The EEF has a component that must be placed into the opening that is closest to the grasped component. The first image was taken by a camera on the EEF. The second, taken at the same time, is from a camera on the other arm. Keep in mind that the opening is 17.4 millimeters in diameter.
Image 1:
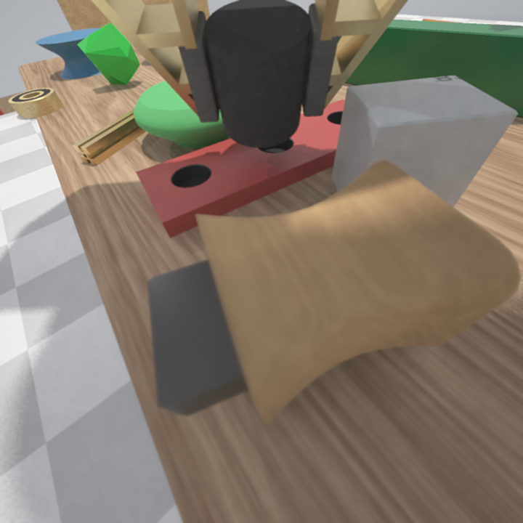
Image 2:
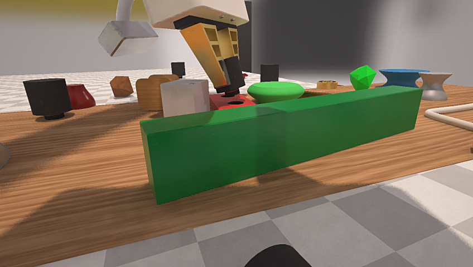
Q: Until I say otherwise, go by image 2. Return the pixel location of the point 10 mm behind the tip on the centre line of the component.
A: [230, 86]
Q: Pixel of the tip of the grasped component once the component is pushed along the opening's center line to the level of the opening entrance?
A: [233, 101]
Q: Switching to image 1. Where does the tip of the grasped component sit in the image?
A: [261, 133]
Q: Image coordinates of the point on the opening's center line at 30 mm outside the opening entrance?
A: [273, 67]
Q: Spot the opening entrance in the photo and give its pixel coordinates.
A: [275, 143]
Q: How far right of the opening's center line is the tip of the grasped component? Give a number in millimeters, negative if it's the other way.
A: -6.0
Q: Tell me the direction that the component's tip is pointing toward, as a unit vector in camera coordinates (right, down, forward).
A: [0.04, 0.39, 0.92]
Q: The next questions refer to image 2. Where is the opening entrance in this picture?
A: [235, 102]
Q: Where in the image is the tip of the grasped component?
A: [232, 94]
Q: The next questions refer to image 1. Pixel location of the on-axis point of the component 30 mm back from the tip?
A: [258, 56]
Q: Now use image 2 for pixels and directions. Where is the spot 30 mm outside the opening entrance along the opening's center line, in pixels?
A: [235, 74]
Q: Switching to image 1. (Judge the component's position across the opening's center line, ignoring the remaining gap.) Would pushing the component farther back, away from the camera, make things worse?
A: No
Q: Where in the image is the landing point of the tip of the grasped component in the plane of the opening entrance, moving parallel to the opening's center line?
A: [262, 149]
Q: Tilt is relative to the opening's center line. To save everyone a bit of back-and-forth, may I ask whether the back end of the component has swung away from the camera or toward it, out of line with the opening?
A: Toward
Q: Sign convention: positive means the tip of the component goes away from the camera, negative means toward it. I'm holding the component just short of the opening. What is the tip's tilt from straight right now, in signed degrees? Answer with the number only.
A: 14.9
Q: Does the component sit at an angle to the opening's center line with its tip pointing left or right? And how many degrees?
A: Left, 1.8 deg
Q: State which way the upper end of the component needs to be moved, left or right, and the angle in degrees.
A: Left, 1.8 degrees
